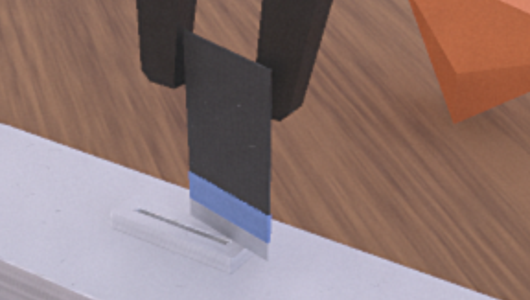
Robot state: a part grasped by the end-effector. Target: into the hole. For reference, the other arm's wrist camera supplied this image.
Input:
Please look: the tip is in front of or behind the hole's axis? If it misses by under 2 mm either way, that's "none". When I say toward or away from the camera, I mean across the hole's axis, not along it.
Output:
In front
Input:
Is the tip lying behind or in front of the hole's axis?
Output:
In front
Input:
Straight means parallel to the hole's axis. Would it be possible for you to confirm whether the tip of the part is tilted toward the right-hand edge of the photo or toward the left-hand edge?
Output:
It is tilted toward the right-hand edge.
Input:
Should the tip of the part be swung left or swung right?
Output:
It should be swung left.
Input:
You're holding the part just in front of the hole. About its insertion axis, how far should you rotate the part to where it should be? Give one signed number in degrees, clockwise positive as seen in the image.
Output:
-13.0°
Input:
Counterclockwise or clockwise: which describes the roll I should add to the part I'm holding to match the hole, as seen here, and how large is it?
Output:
Counterclockwise, 13.0°.
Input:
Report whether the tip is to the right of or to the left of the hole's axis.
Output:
Right
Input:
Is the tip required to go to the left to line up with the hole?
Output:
Yes
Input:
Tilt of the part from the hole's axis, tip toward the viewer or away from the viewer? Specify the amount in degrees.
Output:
Away, 9.1°
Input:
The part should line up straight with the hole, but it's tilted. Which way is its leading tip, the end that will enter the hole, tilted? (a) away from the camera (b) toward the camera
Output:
a
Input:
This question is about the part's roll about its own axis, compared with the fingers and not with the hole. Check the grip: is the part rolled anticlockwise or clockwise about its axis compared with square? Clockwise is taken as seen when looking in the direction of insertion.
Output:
Clockwise
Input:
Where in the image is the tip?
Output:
[229, 236]
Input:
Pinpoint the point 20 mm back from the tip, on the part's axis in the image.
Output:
[227, 144]
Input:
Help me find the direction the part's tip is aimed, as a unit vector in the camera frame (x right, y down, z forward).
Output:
[0.09, 0.73, 0.68]
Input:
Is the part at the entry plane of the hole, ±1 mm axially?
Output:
Yes
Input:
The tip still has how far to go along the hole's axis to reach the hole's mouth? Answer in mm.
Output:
1 mm
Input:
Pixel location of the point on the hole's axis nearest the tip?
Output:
[181, 222]
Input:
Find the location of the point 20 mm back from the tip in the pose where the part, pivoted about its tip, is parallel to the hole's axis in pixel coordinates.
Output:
[239, 134]
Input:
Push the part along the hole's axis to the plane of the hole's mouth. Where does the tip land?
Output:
[229, 239]
